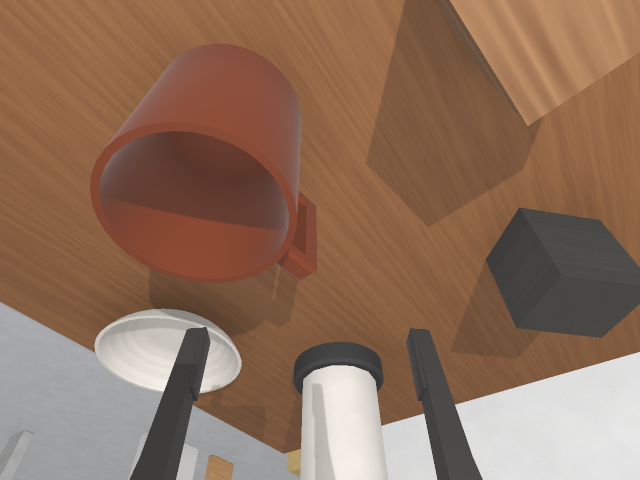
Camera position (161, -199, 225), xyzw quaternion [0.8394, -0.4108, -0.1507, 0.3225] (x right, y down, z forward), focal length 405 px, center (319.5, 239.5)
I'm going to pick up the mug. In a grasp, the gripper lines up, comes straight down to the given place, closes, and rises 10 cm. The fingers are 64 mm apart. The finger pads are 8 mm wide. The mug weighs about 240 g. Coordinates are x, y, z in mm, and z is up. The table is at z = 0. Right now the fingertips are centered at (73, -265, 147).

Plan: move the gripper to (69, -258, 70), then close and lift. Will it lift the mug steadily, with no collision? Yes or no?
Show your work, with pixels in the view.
Open fingertips: (223, 192) and (361, 194)
Their height above the table: 70 mm
Way in: clear.
The fingers overlap it by 20 mm from their tips.
Width at the pads: 3 mm
Once gripped, the pads press on it head-on.
Weight: about 240 g
Center of mass: (227, 160), 36 mm horizontally from the middle of where it's gripped
The pads can hold that.
Answer: Yes
